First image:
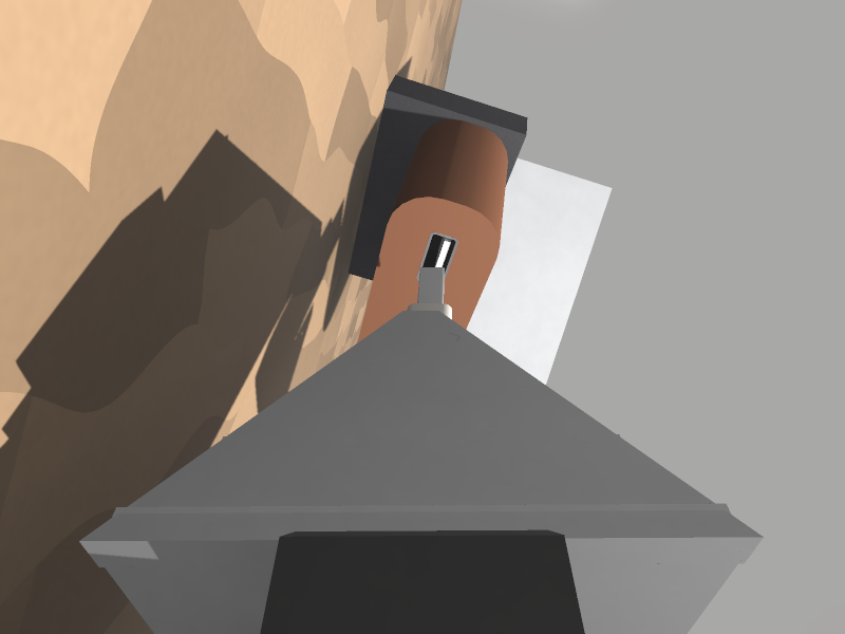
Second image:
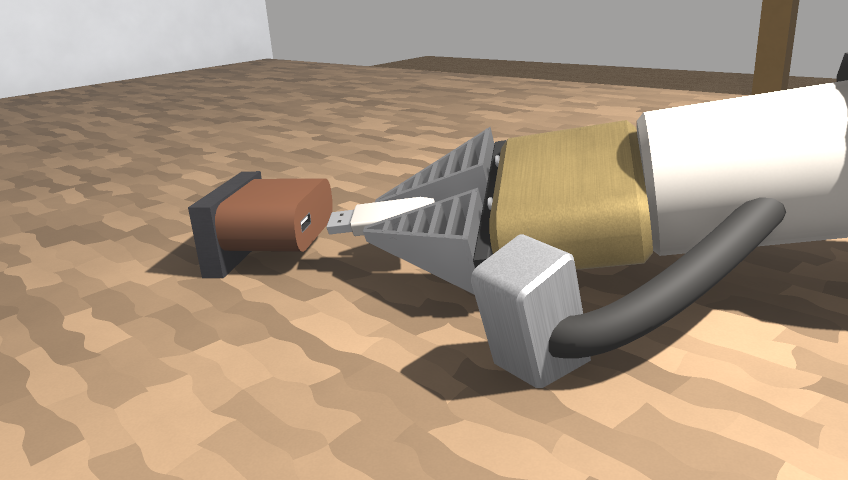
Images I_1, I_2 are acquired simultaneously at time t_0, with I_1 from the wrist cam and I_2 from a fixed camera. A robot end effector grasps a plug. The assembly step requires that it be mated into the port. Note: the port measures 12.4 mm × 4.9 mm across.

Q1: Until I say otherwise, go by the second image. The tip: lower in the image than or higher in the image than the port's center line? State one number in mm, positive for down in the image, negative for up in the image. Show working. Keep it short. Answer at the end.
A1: Tip at [330, 223], port at [305, 222]
Gap along the axis ≈ 12.6 mm
Pushed straight in, it lands at [304, 223]
Its miss has a component of 0.9 px down in the image
Scale that way ≈ 2.14 px/mm
Offset = 0.9 / 2.14 = 0.4 mm
So: 0.4
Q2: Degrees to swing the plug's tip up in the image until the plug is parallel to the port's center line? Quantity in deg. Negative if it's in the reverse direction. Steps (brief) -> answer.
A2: Tip at [330, 223]
30 mm back along its center line: [392, 215]
If it were straight, that would be at [393, 223]
The difference has a component of 7.7 px up in the image
At about 2.21 px/mm, that's 7.7 / 2.21 = 3.5 mm
Its back end leans asin(3.5 / 30) = 7° that way, so its tip points down in the image
So: 7
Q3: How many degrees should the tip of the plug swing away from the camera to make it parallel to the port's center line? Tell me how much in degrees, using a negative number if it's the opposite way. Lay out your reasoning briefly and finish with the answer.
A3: Tip at [330, 223]
30 mm back along its center line: [392, 215]
If it were straight, that would be at [393, 223]
The difference has a component of 0.4 px closer to the camera
At about 0.5 px/mm, that's 0.4 / 0.5 = 0.8 mm
Its back end leans asin(0.8 / 30) = 2° that way, so its tip points farther from the camera
So: -2
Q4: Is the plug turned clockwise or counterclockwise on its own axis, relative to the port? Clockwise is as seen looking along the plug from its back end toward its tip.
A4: counterclockwise
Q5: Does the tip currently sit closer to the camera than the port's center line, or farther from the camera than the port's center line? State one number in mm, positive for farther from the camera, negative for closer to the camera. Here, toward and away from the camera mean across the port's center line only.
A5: -2.0
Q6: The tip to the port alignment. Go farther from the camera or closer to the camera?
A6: farther
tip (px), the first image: [432, 291]
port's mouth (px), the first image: [436, 260]
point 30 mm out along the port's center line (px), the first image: [412, 362]
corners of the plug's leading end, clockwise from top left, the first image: [420, 266], [444, 266], [443, 314], [420, 313]
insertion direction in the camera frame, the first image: [0.16, -0.65, 0.74]
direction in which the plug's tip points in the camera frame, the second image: [-0.97, 0.11, 0.21]
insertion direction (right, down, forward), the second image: [-0.98, -0.01, 0.18]
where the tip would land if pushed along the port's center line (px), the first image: [440, 253]
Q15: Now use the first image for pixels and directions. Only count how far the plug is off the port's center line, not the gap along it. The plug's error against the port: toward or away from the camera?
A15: Toward
